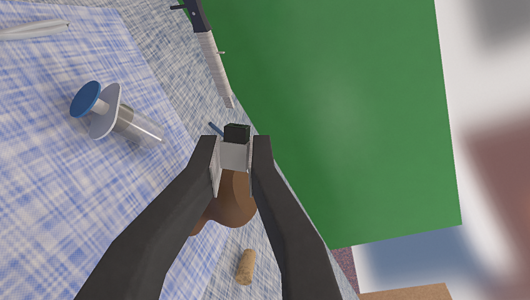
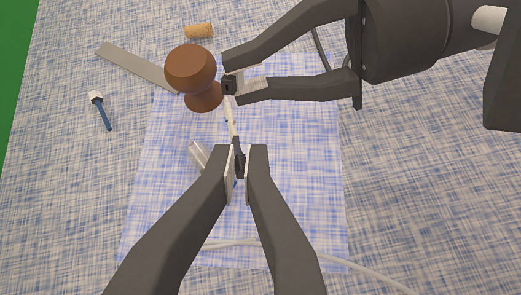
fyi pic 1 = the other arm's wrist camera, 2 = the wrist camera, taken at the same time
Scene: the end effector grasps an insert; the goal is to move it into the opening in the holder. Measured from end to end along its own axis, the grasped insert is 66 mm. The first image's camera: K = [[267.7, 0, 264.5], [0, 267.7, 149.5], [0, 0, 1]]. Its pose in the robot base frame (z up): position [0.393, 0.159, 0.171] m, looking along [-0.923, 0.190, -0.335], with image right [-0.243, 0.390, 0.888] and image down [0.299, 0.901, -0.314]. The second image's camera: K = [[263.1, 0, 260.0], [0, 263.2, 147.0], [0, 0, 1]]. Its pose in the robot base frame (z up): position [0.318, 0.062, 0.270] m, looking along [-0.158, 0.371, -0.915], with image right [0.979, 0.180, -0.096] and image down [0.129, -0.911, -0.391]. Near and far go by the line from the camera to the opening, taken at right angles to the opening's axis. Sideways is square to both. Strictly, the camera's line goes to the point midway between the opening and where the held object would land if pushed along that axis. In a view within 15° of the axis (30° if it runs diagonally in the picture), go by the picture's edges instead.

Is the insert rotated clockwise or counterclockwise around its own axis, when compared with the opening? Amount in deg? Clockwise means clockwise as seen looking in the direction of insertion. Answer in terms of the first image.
Can't tell exactly from this view: probably between 46° clockwise and 6° clockwise. I'd look again from closer, or from another side.
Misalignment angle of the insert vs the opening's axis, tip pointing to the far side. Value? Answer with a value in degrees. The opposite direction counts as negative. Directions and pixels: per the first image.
21
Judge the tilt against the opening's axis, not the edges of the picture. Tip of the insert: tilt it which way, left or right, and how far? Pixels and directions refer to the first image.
19° to the left
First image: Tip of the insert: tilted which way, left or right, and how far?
19° to the right
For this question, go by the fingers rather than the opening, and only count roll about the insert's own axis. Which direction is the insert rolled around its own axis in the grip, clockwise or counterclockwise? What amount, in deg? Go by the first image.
Unclear from this view: somewhere between 47° clockwise and 7° clockwise. A closer look or another angle would help.
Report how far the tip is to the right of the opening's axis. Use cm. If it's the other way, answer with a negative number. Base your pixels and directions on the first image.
-0.41
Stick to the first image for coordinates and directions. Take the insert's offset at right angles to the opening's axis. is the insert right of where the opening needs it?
no
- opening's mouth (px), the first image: [237, 125]
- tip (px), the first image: [230, 107]
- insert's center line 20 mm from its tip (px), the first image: [218, 72]
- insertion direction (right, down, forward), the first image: [-0.08, 0.95, 0.31]
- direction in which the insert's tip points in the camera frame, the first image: [0.22, 0.74, 0.63]
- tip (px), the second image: [225, 98]
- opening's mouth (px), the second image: [226, 87]
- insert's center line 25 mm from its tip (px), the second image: [231, 123]
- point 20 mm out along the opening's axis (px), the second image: [217, 101]
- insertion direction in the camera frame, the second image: [0.22, -0.62, 0.75]
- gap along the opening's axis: 0.96 cm
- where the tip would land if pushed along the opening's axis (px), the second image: [229, 92]
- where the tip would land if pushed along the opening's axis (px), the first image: [229, 125]
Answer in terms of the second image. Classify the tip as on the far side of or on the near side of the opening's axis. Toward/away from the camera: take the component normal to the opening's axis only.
far side
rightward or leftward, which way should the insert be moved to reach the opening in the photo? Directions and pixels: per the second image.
leftward
